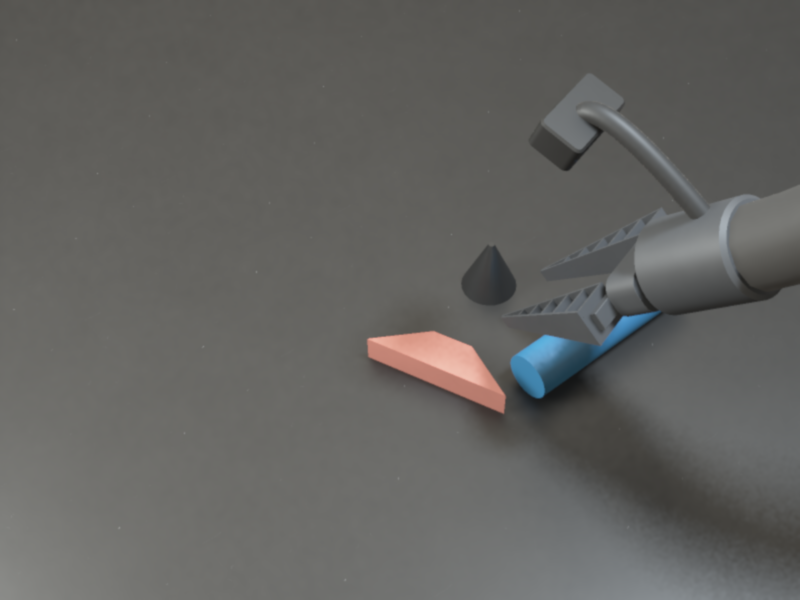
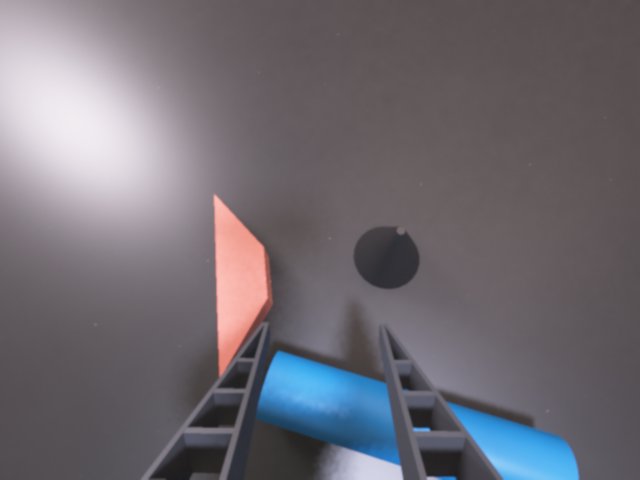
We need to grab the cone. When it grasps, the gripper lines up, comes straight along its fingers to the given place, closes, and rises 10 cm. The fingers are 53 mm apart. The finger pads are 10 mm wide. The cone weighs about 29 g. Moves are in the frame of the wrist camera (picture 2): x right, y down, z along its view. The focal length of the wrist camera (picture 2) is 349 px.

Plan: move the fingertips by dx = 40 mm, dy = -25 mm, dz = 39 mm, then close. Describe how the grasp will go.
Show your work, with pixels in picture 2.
Open fingertips: (345, 272) and (435, 273)
Their height above the table: 37 mm
Way in: clear.
Between the pads: nothing. They close 12 mm short of it.
Answer: The fingers miss it, and close on air.

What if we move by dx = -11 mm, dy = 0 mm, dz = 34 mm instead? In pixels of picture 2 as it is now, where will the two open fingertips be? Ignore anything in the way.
(258, 314) and (349, 315)

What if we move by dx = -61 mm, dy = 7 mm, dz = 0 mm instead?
(143, 344) and (252, 345)

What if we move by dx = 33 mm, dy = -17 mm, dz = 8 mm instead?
(336, 293) and (440, 294)

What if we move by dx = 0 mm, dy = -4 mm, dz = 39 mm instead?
(279, 306) and (368, 307)
